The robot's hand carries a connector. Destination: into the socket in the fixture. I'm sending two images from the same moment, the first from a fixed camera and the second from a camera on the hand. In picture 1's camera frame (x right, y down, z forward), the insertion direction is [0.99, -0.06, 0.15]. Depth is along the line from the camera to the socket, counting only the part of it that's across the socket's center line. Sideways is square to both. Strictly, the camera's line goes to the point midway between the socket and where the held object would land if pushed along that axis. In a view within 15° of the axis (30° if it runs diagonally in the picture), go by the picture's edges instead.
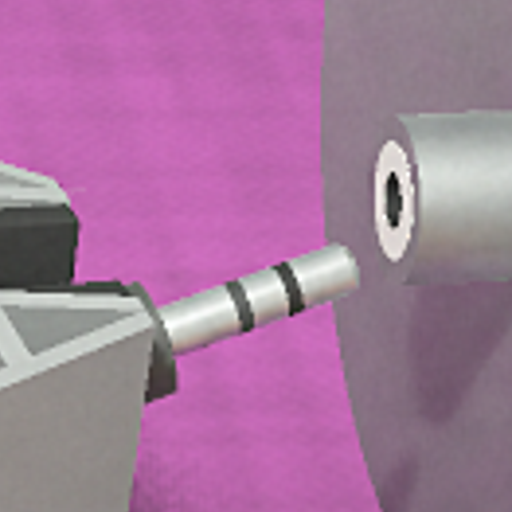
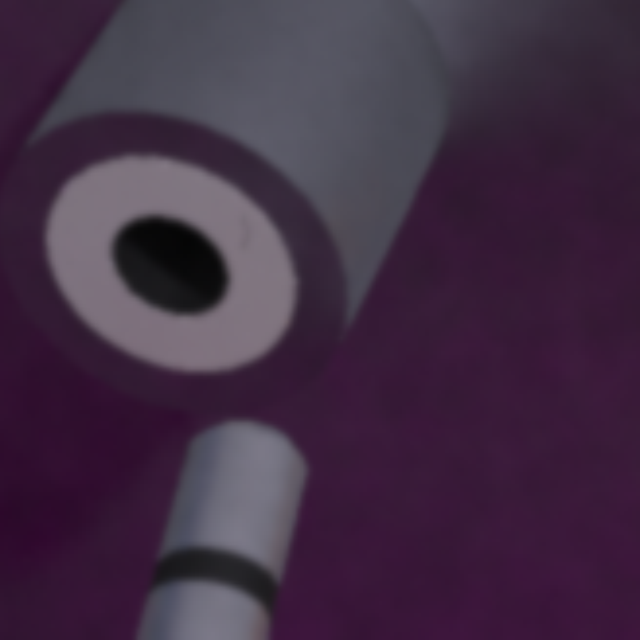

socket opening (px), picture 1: (393, 200)
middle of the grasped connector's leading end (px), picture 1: (351, 265)
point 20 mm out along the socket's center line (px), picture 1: (101, 213)
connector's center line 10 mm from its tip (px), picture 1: (211, 316)
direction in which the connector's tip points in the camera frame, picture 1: [0.93, -0.34, 0.10]
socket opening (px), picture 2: (170, 265)
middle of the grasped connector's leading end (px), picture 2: (251, 444)
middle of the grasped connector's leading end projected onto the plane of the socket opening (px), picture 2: (296, 355)
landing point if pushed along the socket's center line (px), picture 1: (406, 262)

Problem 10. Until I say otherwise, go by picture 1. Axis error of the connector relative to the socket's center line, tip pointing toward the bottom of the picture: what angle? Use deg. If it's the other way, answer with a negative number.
-17

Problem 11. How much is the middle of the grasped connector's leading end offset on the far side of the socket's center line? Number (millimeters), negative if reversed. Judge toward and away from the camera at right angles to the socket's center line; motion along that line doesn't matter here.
-2.3

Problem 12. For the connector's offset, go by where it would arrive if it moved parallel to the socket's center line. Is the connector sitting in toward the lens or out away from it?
in

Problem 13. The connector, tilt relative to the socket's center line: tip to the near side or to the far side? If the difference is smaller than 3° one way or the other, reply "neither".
neither

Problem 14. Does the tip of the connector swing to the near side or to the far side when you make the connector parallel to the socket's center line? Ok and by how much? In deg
1° to the far side

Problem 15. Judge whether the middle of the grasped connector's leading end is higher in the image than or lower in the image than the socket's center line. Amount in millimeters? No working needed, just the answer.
4.2 mm lower

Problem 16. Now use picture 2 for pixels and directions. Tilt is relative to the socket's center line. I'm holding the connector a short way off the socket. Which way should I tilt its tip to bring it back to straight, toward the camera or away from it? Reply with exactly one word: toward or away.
away

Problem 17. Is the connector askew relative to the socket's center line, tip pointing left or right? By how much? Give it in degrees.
12° left

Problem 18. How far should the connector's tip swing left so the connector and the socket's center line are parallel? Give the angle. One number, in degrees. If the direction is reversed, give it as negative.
-12

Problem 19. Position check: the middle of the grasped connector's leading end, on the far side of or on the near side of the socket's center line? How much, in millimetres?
0.8 mm to the far side
